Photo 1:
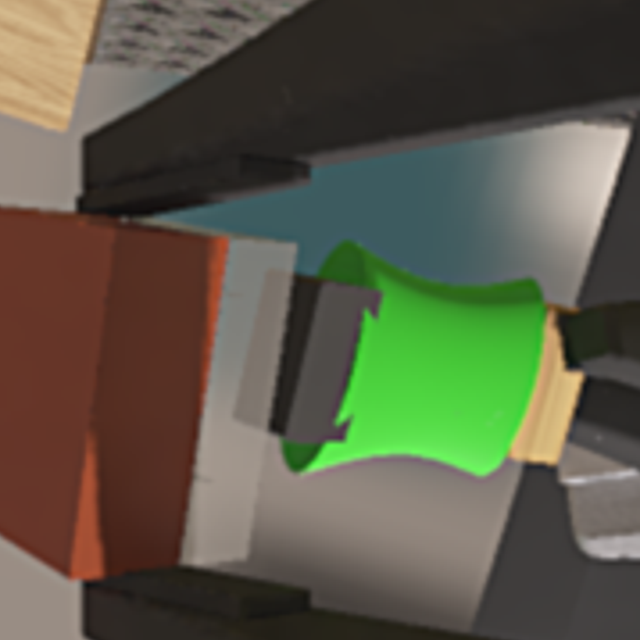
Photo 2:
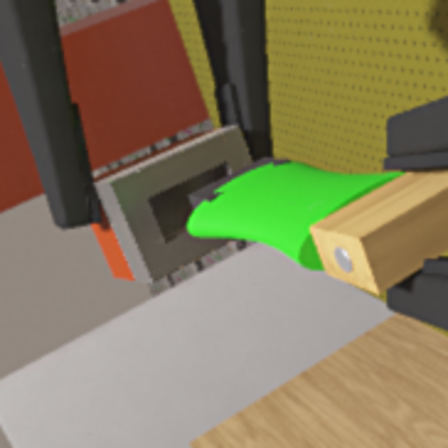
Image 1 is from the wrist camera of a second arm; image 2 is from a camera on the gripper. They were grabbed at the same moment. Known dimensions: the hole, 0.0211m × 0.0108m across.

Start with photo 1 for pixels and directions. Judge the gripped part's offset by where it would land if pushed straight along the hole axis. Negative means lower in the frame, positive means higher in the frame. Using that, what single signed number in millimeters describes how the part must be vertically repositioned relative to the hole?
-3 mm
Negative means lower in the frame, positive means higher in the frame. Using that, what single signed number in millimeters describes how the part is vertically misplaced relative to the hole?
+3 mm
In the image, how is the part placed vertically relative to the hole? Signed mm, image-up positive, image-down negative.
+3 mm
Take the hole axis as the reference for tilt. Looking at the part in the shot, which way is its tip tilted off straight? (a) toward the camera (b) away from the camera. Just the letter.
a
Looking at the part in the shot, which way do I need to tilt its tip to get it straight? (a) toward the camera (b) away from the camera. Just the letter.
b
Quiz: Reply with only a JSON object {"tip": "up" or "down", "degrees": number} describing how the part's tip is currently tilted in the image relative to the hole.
{"tip": "up", "degrees": 3}
